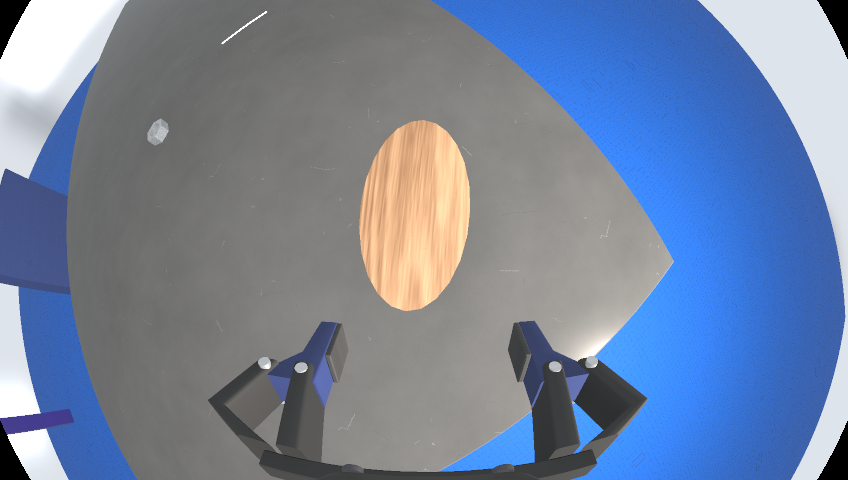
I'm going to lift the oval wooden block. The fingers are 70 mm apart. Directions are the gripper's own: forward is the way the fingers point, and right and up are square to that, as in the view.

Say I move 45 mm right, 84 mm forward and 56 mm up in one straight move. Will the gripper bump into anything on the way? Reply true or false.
true

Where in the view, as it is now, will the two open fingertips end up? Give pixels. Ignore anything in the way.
[443, 168] and [551, 172]

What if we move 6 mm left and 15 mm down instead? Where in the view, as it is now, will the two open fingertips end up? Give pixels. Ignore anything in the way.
[338, 359] and [491, 361]

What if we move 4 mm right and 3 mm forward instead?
[355, 332] and [516, 331]
